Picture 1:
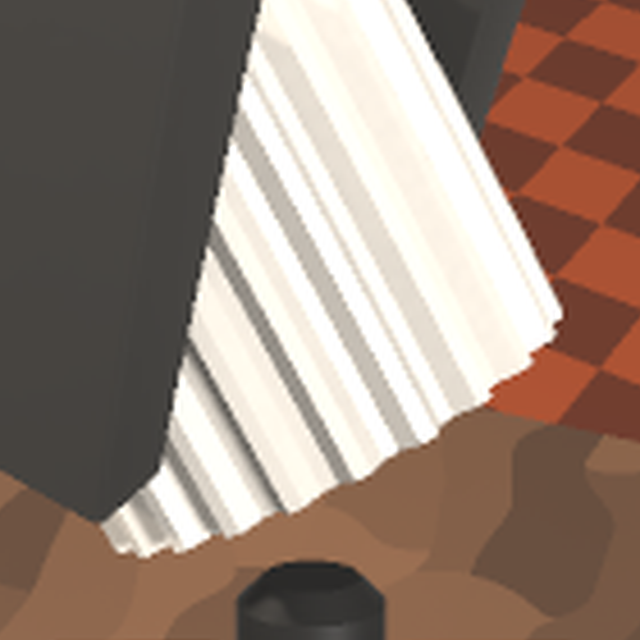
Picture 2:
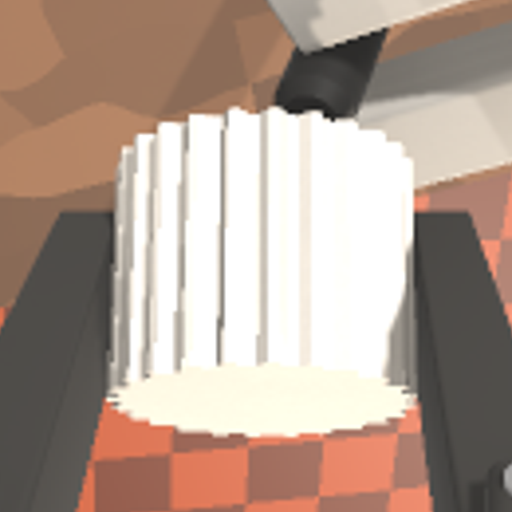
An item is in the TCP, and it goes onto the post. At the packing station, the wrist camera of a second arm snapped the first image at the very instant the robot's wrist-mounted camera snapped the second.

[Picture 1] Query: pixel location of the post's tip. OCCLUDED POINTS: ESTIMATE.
(311, 575)
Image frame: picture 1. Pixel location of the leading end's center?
(333, 419)
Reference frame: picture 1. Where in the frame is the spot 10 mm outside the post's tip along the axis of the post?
(311, 405)
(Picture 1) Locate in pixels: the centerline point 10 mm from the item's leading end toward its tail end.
(249, 264)
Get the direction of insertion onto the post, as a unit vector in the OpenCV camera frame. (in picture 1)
[0.00, 0.93, 0.35]
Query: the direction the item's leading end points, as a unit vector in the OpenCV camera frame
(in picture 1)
[0.46, 0.83, 0.32]
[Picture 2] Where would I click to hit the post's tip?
(310, 117)
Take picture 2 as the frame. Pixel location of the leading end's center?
(265, 170)
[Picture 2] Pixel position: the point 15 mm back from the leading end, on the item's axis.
(263, 317)
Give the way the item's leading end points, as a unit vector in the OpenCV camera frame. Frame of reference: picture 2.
[0.00, -0.95, 0.32]
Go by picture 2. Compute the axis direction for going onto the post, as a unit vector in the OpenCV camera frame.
[0.26, -0.72, 0.65]
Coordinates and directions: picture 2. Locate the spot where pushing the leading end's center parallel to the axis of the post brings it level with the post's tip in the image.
(289, 112)
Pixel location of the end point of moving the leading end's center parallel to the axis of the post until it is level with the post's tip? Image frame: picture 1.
(332, 565)
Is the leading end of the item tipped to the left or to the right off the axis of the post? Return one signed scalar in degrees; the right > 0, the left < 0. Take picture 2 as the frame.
-20
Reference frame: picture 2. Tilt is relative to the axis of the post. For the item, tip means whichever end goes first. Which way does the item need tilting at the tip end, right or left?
Right
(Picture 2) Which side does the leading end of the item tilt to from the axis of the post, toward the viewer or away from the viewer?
toward
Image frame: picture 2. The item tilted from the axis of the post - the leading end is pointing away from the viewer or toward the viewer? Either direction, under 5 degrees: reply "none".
toward
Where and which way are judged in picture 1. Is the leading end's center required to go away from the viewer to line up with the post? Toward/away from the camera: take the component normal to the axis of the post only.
no
